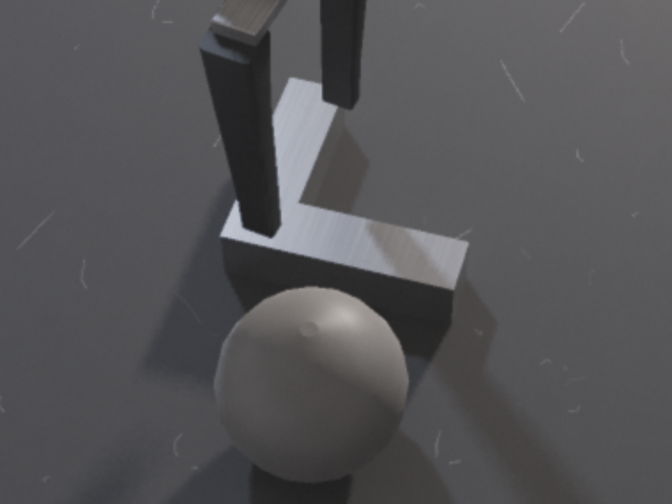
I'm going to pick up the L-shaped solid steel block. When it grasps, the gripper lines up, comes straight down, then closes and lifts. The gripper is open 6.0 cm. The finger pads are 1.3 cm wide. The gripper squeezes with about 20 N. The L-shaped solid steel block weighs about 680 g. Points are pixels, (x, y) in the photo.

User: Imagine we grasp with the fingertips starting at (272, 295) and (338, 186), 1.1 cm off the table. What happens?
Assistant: It's held firmly, and lifts cleanly.
